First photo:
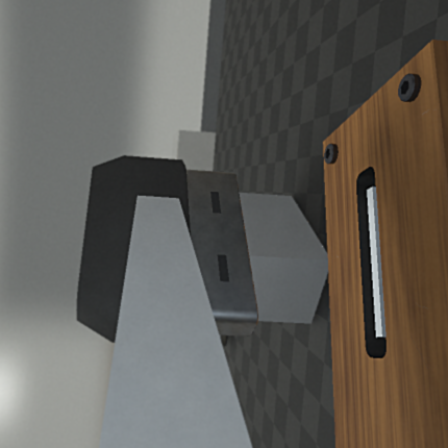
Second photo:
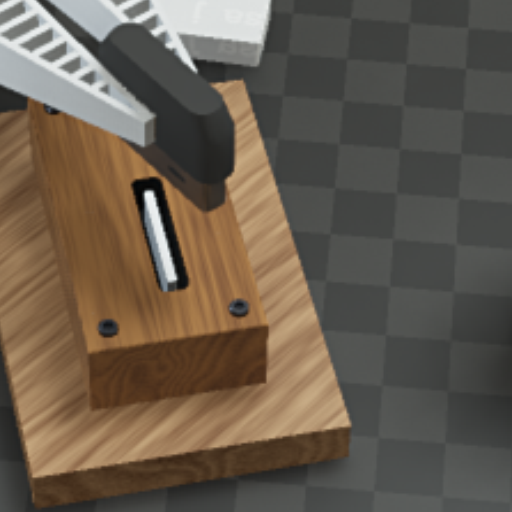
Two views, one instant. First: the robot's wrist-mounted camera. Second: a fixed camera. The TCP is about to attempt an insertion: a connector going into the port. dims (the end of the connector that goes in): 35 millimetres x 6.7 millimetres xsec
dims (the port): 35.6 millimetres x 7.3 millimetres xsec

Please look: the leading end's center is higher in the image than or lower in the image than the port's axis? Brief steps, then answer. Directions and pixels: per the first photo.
Leading end at (242, 246), port at (370, 259)
Gap along the axis ≈ 24.0 mm
Pushed straight in, it lands at (365, 254)
Its miss has a component of 5.4 px toward the top of the picture
Scale that way ≈ 5.31 px/mm
Offset = 5.4 / 5.31 = 1.0 mm
=> higher

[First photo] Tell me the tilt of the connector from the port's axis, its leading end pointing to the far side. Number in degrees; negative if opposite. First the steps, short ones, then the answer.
If it were straight, the connector would be seen about 75° from end-on
It's seen about 75° from end-on
Its rear end leans 75 - 75 = 0°
=> 0

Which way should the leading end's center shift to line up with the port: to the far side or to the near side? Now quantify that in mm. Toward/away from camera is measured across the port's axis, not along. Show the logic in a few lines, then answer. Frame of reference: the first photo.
The first photo: leading end at (242, 246), port at (370, 259)
The second photo: leading end at (166, 163), port at (160, 233)
Let g be the gap along the axis, d the offset away from the first photo's camera, and s the offset downward in the first photo
s ≈ -1.0 mm
In the first photo it looks 21.9 mm out along the axis: 0.88 g + 0.47 d = 21.9
In the second photo it looks 1.7 mm across the axis (right is positive): 1.0 d + 0.01 s = 1.7
Solving: g = 24.0 mm, d = 1.7 mm
=> 1.7 mm to the near side

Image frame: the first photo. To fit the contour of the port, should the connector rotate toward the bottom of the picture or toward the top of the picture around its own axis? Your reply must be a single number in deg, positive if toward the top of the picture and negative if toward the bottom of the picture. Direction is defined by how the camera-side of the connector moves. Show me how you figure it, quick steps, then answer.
Across its leading end, its midline runs from (232, 180) to (254, 330)
Matched to the port, that would run from (242, 158) to (242, 342)
So it's rolled about 27° toward the top of the picture
=> -27
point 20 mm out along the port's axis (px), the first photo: (265, 253)
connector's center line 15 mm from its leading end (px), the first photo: (162, 241)
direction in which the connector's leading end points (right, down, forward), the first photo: [1.00, 0.06, 0.07]
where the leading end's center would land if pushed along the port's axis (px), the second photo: (167, 236)

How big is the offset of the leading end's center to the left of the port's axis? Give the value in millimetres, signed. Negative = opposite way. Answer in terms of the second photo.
-1.7

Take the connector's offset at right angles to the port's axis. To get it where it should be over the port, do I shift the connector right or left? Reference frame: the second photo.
left
